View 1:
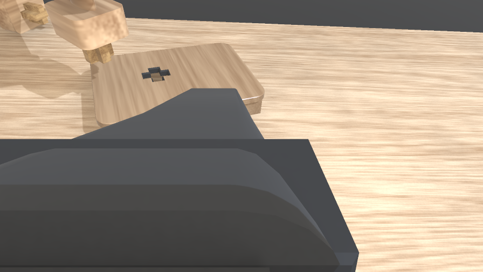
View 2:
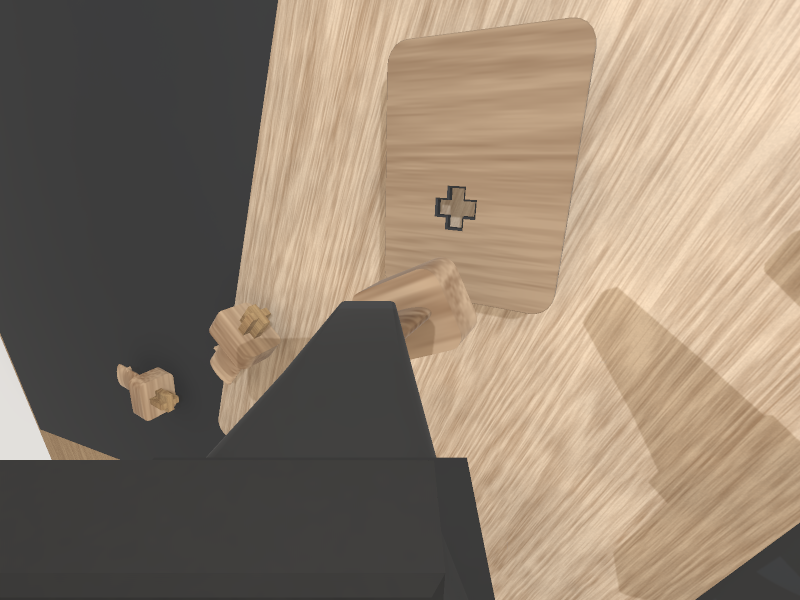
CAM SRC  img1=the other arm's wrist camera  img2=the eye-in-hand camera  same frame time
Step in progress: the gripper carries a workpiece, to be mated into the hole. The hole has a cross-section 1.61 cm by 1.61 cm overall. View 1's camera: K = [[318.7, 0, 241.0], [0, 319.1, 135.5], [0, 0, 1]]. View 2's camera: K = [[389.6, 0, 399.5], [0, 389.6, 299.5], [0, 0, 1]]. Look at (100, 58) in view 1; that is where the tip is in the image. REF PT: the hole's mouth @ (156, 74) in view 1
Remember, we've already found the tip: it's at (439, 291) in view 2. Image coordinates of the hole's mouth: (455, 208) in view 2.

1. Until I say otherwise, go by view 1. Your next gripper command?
Swing the workpiece's back end 3° right, pivoting on its tip. Twist it 28° clockwise, as seen from its back end. Shift the workpiece 30.4 mm right and 3.5 mm away from the camera. Then push it straight in.

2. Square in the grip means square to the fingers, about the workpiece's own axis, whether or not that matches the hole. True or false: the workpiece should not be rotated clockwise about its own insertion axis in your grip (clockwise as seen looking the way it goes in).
False

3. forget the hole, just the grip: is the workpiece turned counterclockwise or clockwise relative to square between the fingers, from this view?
counterclockwise

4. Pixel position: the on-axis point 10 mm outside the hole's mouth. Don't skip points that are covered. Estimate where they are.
(154, 60)

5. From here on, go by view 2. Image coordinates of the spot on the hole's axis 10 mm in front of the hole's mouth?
(445, 210)

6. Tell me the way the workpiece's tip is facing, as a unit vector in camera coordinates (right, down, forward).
[0.49, -0.33, 0.81]

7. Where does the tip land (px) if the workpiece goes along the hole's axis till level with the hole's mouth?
(455, 281)

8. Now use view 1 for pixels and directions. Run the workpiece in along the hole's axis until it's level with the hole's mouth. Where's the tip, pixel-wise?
(107, 83)

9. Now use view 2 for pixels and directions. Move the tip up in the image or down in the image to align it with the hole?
up

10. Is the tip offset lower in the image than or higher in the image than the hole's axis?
lower

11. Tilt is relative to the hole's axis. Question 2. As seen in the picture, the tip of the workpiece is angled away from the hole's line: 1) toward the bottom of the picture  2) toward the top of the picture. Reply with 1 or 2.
2

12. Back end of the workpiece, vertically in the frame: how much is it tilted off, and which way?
2°, down
